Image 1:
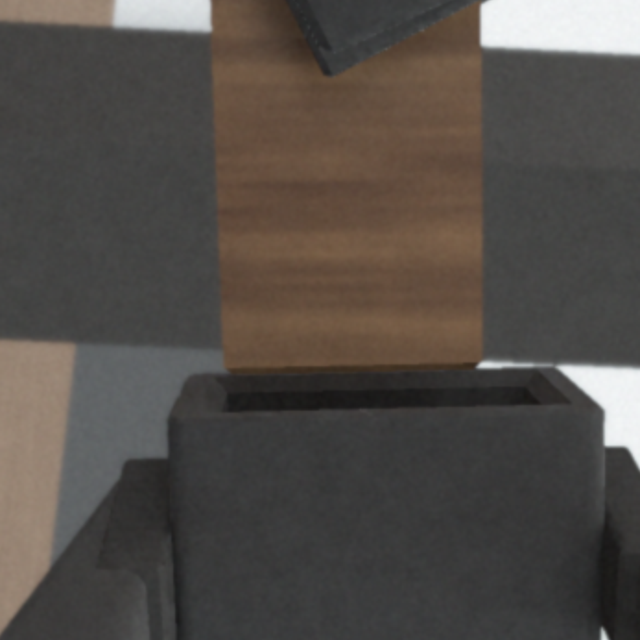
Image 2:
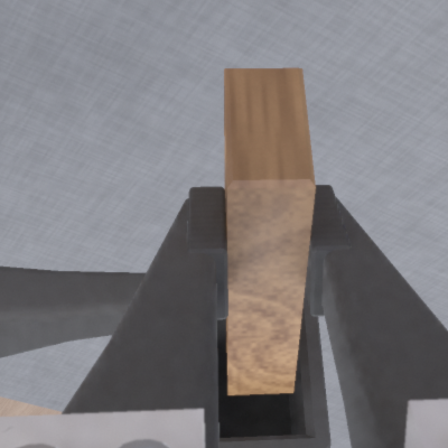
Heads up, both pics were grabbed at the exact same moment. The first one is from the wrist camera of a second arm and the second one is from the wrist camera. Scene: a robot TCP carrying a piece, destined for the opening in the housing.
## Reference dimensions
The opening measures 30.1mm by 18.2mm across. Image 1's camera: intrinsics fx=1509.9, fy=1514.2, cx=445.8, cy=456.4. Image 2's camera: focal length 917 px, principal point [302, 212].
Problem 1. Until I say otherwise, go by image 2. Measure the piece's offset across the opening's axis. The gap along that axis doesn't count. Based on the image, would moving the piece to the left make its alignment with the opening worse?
No
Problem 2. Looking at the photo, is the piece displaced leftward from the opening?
No
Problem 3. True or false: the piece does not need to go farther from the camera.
True
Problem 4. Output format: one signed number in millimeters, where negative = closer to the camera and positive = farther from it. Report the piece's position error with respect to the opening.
2.8
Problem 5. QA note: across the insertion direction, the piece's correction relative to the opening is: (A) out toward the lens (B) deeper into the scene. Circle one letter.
A
